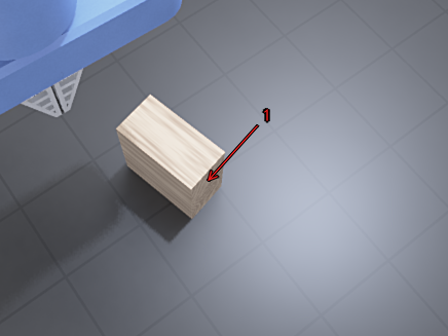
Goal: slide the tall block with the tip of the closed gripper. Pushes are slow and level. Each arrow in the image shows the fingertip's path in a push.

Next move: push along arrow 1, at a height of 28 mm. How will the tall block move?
It slides, and turns clockwise by about 30° (seen from above).
